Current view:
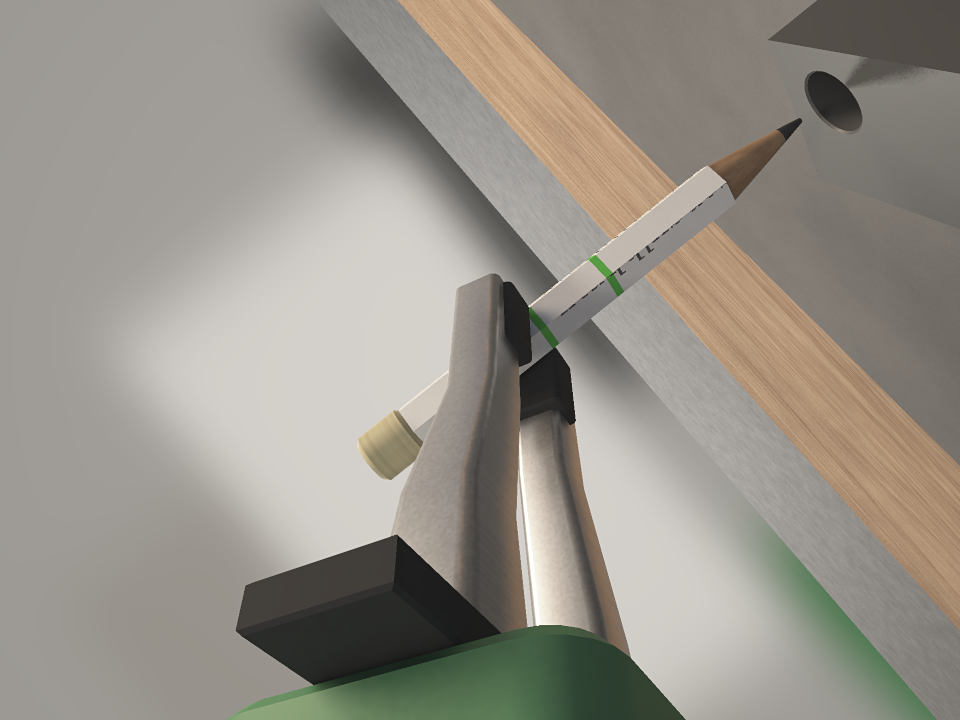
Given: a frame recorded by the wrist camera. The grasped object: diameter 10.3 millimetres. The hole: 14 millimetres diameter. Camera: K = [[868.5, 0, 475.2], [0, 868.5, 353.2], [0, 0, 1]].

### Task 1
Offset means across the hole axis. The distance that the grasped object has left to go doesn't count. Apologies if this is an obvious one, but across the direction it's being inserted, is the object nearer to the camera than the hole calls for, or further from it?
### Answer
nearer

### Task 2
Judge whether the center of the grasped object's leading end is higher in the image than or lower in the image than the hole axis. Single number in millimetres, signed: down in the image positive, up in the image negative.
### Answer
-1.4

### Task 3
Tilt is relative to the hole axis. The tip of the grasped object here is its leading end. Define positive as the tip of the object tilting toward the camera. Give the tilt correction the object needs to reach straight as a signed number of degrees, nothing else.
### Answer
-2

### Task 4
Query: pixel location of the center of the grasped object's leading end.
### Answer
[800, 120]

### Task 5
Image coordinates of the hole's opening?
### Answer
[832, 103]

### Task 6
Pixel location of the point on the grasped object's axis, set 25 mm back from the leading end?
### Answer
[699, 200]

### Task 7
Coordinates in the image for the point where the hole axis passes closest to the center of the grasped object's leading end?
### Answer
[803, 126]

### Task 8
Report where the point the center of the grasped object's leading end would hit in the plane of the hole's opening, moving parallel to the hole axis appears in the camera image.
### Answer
[830, 96]
